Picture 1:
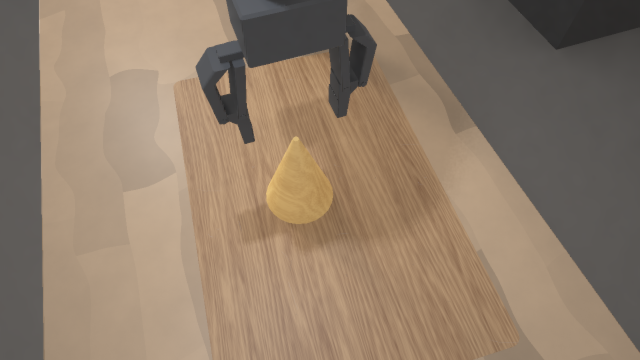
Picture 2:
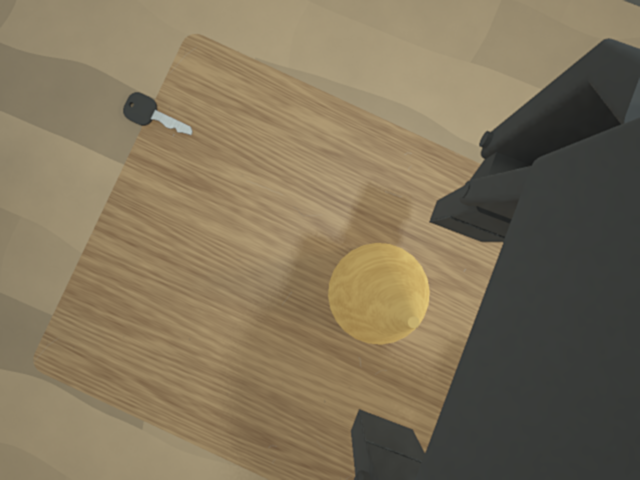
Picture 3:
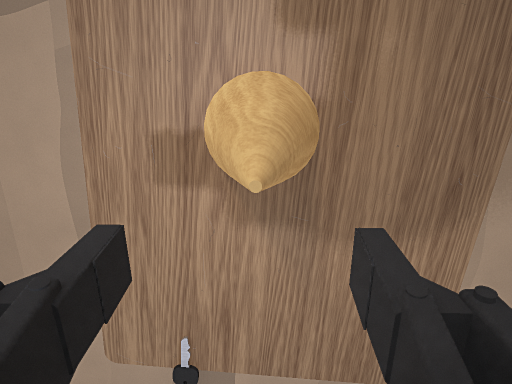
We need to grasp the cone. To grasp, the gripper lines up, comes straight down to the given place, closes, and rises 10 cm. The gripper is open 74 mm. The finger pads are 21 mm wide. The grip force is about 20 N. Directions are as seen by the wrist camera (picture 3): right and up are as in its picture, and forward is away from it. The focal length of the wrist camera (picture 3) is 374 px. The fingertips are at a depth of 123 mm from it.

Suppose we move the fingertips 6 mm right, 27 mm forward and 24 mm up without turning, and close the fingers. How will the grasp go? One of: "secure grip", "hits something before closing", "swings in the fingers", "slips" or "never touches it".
never touches it

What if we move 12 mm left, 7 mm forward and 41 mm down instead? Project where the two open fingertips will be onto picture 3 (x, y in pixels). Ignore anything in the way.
(102, 365) and (313, 371)

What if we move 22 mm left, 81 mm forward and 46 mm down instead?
(139, 313) and (274, 316)
